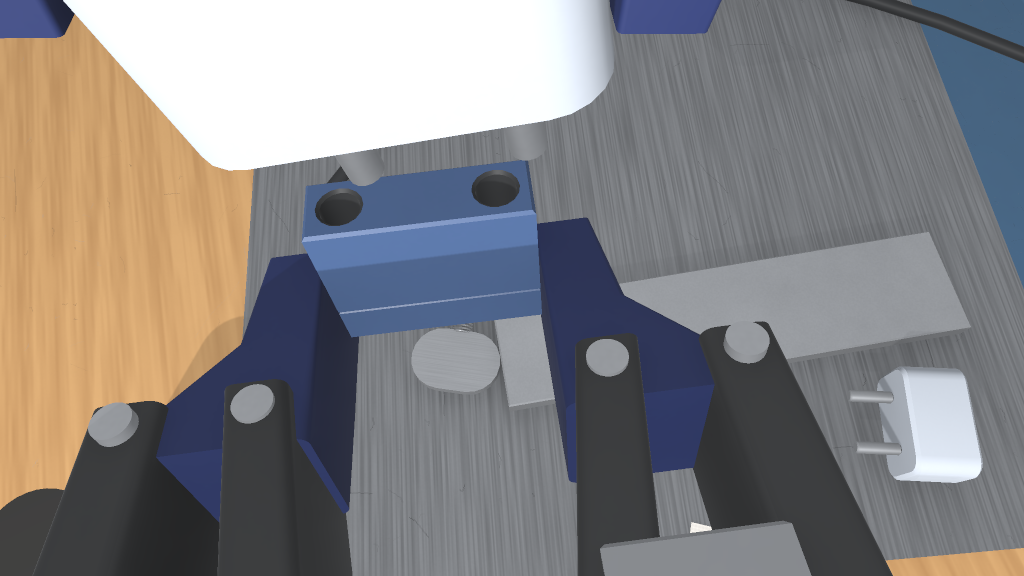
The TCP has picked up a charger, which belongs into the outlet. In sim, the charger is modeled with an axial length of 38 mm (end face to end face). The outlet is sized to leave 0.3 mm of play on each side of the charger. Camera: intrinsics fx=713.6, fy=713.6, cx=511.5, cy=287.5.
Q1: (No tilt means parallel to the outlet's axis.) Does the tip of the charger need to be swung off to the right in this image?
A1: No.
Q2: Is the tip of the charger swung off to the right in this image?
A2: Yes.
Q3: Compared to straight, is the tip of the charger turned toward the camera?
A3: No
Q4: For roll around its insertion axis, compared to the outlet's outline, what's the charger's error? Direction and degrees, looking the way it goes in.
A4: Clockwise 4.0°
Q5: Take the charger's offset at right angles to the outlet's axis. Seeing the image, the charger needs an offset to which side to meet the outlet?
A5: The left
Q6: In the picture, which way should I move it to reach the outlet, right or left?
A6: left
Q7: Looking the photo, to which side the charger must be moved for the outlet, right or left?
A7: Left
